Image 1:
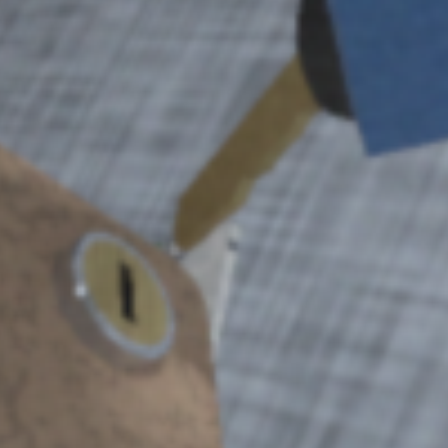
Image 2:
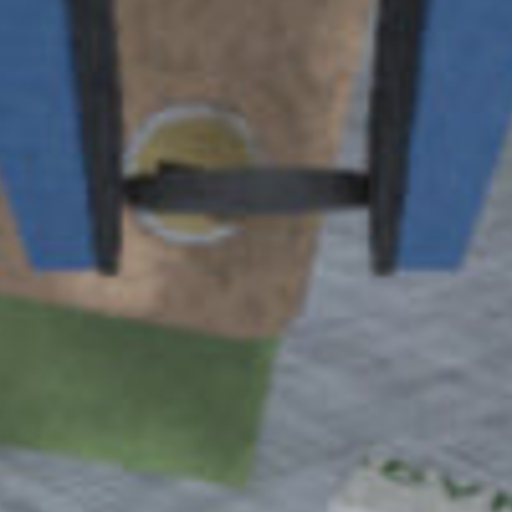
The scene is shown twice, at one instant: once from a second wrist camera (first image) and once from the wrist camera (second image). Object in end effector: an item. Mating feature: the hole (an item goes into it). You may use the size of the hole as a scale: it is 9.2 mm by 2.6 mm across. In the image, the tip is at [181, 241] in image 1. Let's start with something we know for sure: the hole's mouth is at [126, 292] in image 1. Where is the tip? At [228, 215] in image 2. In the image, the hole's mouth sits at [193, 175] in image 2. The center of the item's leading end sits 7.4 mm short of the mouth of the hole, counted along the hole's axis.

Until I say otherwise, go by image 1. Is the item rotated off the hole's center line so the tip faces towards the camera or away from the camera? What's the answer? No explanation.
away
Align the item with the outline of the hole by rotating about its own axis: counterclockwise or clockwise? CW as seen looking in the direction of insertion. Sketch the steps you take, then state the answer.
Across its tip, its midline runs from [174, 240] to [188, 242]
Matched to the hole, that would run from [174, 239] to [188, 244]
So it's rolled about 12° counterclockwise
So: clockwise
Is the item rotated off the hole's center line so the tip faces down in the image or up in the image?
down
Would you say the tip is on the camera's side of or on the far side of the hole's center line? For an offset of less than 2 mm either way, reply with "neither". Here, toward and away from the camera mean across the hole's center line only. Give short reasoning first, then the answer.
Image 1: tip at [181, 241], hole at [126, 292]
Image 2: tip at [228, 215], hole at [193, 175]
Let g be the gap along the axis, d the offset away from image 1's camera, and s the offset downward in image 1
s ≈ -1.4 mm
In image 1 it looks 8.8 mm out along the axis: 0.86 g + 0.5 d = 8.8
In image 2 it looks 4.2 mm across the axis (right is positive): 0.65 d - 0.76 s = 4.2
Solving: g = 7.4 mm, d = 4.8 mm
So: far side
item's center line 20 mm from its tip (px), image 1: [267, 137]
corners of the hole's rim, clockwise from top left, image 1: [117, 258], [132, 268], [136, 326], [120, 317]
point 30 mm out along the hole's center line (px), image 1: [318, 163]
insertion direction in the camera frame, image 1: [-0.79, 0.52, 0.34]
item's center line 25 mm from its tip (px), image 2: [237, 203]
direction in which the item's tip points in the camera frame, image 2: [-0.05, -0.04, 1.00]
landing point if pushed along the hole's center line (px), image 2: [227, 200]
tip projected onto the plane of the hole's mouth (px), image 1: [137, 271]
